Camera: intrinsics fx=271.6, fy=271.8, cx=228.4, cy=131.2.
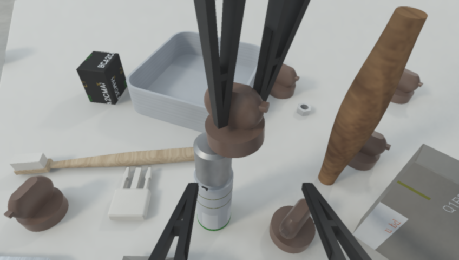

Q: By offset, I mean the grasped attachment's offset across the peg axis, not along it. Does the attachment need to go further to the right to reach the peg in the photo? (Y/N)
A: N

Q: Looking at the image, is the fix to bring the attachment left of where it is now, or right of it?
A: The fix is to bring it left.

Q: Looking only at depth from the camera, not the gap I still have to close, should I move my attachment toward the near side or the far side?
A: Toward the near side.

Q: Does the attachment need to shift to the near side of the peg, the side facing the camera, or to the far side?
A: near

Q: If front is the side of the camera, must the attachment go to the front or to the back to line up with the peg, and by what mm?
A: To the front, 3 mm.

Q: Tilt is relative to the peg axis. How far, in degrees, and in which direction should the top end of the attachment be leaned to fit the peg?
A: 6.2° to the right
